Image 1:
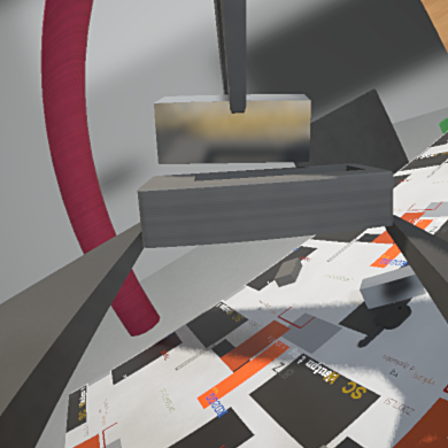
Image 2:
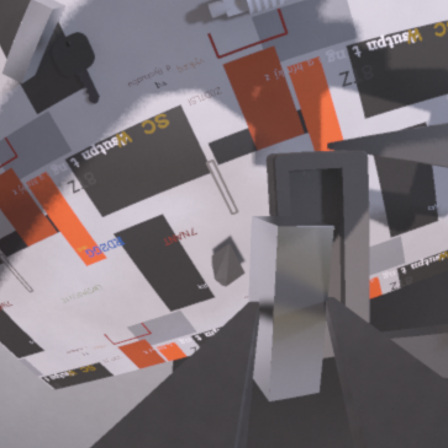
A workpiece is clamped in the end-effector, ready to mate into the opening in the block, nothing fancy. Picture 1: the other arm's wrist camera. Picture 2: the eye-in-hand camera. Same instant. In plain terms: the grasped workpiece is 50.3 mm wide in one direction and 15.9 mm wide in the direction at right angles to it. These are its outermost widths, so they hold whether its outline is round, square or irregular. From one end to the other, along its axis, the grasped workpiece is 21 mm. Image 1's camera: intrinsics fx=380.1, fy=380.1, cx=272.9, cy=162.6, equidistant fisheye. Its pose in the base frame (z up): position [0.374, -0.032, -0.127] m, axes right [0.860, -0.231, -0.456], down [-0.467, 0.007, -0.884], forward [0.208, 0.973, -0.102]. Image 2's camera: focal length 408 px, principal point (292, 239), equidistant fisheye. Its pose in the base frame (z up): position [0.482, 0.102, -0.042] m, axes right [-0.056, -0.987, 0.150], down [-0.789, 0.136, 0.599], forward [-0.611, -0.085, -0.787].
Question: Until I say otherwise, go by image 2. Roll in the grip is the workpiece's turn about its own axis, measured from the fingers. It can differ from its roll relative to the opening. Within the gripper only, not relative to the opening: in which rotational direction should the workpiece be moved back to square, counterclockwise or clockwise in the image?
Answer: Counterclockwise
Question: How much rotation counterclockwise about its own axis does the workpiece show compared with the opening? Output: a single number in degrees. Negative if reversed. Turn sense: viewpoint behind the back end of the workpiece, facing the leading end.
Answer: -7
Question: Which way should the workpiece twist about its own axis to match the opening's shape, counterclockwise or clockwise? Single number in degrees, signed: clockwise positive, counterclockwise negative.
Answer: -7
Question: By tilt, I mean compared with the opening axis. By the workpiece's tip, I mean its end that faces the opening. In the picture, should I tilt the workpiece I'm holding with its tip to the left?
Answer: No
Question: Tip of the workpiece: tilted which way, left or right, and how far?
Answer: 13° to the left
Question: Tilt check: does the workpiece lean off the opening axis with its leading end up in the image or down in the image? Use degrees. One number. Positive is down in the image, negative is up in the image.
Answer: 1
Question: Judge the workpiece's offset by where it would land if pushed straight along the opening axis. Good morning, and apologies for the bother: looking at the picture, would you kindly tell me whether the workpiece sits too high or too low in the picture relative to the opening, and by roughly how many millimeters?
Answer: Too low, by 13.2 mm
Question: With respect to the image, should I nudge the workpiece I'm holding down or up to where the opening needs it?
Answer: up
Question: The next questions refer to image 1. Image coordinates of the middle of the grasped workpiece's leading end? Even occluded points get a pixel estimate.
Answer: (234, 156)
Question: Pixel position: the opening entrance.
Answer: (278, 172)
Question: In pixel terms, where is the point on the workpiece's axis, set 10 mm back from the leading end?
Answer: (233, 128)
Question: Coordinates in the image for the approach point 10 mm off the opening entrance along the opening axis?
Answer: (277, 140)
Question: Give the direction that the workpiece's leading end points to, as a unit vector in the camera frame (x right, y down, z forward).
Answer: [0.00, 0.95, 0.30]
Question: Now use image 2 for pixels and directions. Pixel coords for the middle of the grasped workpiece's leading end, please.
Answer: (272, 295)
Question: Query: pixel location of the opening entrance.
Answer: (319, 248)
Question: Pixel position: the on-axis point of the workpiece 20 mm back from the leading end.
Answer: (299, 317)
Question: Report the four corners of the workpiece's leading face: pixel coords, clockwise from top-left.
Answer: (251, 215), (300, 216), (291, 363), (246, 369)
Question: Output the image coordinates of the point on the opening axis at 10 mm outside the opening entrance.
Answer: (327, 256)
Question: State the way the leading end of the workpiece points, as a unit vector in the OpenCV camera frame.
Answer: [-0.41, -0.18, 0.90]
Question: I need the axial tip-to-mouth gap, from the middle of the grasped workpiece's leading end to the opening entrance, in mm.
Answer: 4.7 mm
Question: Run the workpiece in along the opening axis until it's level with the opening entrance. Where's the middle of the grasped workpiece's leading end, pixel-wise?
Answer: (270, 290)
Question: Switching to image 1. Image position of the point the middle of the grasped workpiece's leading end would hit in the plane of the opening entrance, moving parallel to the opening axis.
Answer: (234, 169)
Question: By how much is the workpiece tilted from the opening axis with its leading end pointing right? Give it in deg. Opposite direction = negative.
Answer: -2
